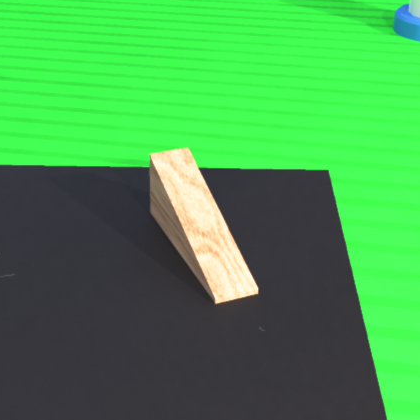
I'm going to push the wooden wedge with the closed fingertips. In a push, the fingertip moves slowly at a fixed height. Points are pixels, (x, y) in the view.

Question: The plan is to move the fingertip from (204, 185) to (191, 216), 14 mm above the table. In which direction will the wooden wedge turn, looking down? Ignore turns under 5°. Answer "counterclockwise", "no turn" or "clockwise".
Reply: counterclockwise
